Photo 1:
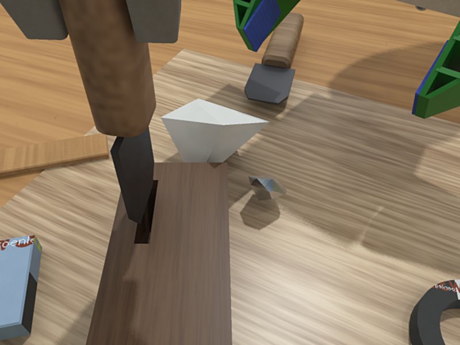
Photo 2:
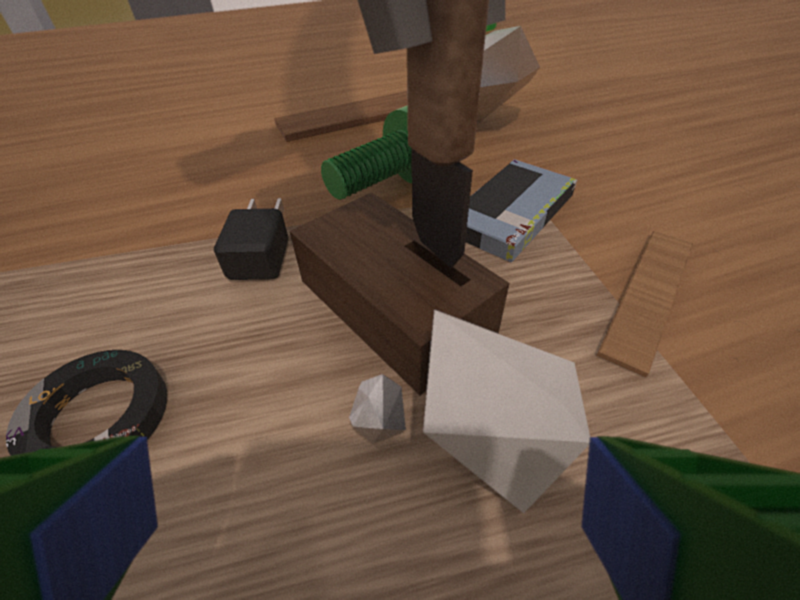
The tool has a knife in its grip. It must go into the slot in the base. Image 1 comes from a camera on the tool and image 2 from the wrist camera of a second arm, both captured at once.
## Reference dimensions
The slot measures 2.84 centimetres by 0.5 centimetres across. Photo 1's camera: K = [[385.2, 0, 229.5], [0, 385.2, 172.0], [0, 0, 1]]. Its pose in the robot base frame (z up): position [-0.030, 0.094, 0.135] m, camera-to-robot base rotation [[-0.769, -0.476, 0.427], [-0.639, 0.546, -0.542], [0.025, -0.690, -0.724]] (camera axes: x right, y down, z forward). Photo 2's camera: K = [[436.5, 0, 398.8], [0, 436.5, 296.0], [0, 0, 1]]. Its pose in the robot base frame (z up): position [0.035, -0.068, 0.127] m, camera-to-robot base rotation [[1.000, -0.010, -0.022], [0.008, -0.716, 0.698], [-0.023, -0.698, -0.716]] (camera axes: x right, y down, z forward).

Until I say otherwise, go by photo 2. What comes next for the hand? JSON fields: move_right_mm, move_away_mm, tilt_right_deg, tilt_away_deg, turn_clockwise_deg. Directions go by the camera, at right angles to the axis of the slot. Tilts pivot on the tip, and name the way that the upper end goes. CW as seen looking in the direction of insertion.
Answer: {"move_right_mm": 0.1, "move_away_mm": -0.1, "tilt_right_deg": 0, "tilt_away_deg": 0, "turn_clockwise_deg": -7}
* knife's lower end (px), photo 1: [145, 203]
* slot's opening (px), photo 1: [146, 209]
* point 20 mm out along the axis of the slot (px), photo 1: [138, 170]
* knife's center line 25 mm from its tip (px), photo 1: [134, 150]
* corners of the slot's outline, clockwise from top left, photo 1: [144, 179], [158, 179], [149, 243], [133, 243]
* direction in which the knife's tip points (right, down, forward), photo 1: [-0.03, 0.69, 0.73]
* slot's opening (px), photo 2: [436, 262]
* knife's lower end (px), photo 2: [436, 253]
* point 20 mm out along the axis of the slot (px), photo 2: [438, 214]
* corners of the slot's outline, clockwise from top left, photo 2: [403, 245], [414, 240], [471, 279], [460, 286]
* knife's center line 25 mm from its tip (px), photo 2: [438, 189]
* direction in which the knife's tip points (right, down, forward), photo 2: [0.03, 0.70, 0.71]
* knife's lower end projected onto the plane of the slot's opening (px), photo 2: [435, 261]
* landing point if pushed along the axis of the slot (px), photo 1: [146, 210]
